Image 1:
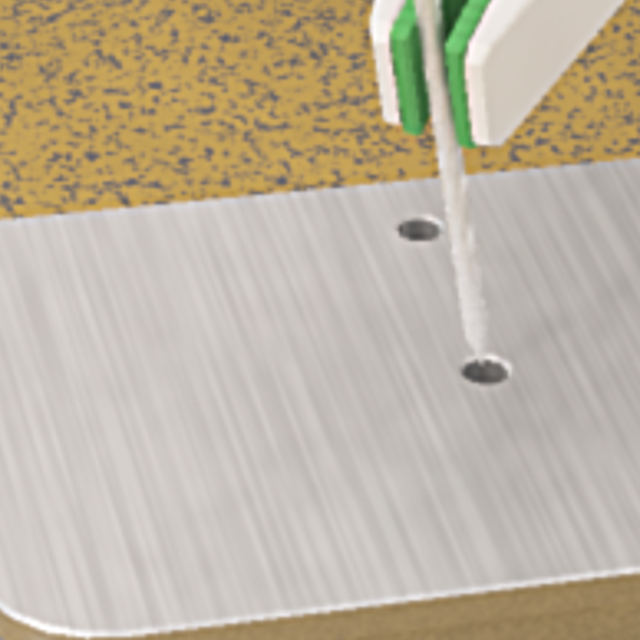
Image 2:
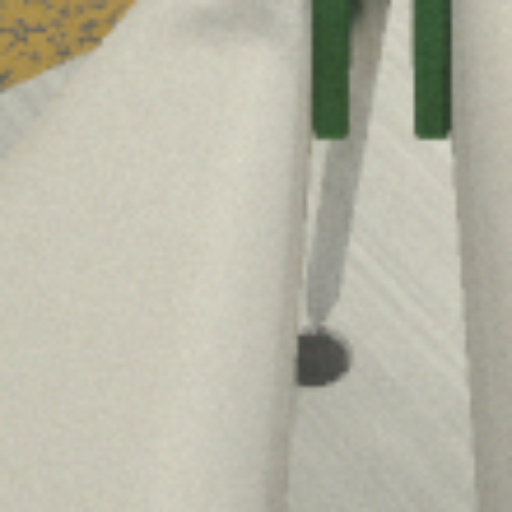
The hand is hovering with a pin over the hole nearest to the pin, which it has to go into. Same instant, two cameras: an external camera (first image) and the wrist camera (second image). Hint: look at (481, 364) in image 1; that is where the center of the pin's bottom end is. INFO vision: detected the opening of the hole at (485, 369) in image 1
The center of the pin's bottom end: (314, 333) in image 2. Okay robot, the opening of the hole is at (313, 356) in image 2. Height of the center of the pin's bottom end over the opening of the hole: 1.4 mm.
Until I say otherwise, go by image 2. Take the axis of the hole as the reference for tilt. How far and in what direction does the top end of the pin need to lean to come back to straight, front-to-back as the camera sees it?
5° toward the camera

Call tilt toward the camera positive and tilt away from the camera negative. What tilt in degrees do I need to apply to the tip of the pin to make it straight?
-5°

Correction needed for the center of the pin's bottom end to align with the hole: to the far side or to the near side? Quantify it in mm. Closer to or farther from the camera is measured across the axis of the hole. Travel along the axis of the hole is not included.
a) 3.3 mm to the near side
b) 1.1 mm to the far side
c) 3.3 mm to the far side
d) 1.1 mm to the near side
d
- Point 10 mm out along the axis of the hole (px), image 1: (488, 295)
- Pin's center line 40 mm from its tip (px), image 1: (436, 61)
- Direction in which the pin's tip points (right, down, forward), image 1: [0.10, 0.73, 0.68]
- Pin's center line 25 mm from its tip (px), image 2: (357, 82)
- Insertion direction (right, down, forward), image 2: [0.00, 0.79, 0.62]
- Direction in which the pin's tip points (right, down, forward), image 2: [-0.14, 0.83, 0.54]
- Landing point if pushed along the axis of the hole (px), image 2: (315, 344)
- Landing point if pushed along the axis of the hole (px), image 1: (481, 374)

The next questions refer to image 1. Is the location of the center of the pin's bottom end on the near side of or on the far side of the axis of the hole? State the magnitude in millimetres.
Near side, 1.0 mm
